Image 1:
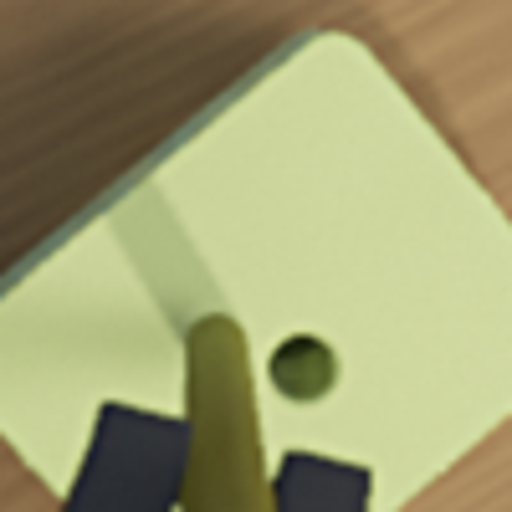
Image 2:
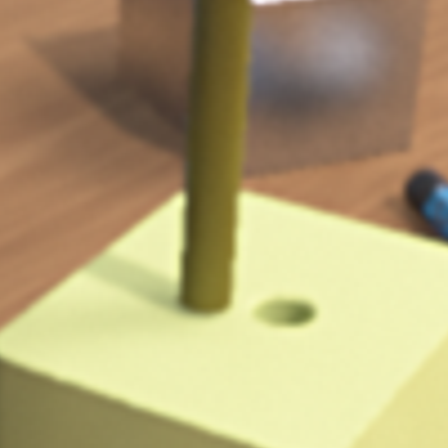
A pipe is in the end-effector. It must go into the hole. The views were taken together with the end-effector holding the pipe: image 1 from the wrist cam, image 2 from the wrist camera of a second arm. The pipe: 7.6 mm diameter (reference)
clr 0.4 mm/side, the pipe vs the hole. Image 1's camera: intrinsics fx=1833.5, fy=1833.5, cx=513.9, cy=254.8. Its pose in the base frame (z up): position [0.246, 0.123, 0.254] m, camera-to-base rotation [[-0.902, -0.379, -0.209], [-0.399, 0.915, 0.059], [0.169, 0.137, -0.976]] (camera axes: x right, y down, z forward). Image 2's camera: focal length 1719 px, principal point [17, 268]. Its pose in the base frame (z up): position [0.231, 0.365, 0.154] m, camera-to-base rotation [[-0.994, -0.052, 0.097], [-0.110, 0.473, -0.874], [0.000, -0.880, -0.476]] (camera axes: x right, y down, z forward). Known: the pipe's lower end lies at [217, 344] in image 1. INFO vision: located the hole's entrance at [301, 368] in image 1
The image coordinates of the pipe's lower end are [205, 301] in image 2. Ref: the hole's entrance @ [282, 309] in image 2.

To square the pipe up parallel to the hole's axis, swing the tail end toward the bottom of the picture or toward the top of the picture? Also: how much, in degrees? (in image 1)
0.0°

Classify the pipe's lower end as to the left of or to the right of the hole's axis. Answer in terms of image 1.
Left

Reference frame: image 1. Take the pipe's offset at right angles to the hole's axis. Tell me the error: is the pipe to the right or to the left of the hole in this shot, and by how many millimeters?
To the left, 10.0 millimeters

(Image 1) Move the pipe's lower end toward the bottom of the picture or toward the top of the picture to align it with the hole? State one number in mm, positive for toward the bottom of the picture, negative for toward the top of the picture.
3.5

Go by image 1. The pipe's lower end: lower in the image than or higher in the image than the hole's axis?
Higher

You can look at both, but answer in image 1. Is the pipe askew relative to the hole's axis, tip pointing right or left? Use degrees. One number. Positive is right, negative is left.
0.0

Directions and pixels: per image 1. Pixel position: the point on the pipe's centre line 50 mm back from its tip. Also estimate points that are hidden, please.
[222, 445]

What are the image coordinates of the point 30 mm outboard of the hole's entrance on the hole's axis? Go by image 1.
[317, 425]

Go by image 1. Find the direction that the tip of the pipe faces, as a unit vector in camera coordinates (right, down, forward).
[-0.17, -0.14, 0.98]

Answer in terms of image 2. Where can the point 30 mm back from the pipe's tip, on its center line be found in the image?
[217, 97]

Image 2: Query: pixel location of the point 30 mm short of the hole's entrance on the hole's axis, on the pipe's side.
[299, 106]

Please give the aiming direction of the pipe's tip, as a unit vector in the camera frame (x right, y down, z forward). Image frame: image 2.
[0.00, 0.88, 0.48]

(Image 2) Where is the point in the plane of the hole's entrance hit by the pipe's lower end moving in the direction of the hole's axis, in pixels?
[205, 308]

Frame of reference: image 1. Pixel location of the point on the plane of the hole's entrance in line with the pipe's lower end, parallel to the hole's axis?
[216, 342]

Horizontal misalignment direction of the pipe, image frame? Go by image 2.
left

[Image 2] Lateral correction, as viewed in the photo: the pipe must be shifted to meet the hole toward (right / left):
Right
